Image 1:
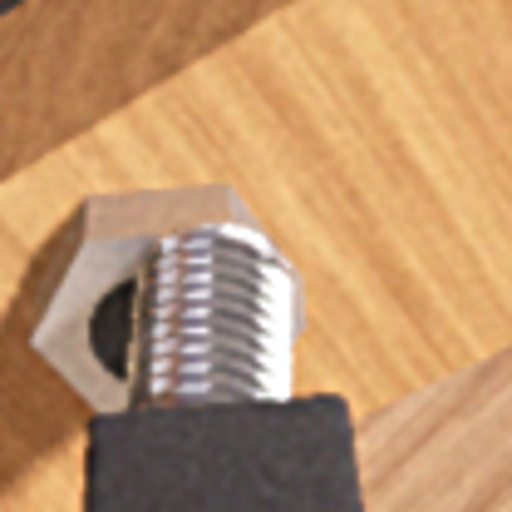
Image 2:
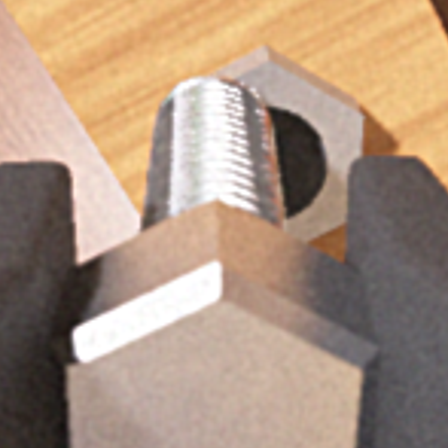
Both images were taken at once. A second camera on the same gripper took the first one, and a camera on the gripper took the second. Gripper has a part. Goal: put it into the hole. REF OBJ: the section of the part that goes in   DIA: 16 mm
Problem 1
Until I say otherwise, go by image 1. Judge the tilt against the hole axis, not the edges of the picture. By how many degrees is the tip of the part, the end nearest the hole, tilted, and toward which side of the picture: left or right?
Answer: 4° to the right
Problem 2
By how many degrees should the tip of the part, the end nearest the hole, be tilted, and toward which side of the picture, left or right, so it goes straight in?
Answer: 4° to the left
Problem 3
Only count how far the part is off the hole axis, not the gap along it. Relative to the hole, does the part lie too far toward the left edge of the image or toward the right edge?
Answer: It lies too far toward the right edge.
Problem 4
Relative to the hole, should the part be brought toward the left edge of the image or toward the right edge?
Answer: It should be brought toward the left edge.
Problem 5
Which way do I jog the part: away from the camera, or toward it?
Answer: away
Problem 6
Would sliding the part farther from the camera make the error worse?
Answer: No
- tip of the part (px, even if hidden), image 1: (215, 281)
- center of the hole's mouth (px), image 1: (167, 333)
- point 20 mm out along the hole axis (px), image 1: (169, 469)
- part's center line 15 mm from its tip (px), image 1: (209, 381)
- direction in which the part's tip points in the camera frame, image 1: [0.07, -0.75, 0.66]
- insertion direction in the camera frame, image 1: [0.01, -0.75, 0.66]
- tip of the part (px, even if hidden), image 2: (213, 129)
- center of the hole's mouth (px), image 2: (265, 166)
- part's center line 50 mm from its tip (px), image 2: (213, 356)
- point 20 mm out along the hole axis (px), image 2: (274, 229)
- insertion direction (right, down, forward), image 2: [-0.03, -0.35, 0.93]
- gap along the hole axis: 0.6 mm
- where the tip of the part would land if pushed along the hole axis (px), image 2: (213, 127)
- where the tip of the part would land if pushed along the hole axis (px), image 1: (214, 277)
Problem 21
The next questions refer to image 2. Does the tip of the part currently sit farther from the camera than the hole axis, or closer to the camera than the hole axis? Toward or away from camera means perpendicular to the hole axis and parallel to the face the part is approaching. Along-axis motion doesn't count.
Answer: closer
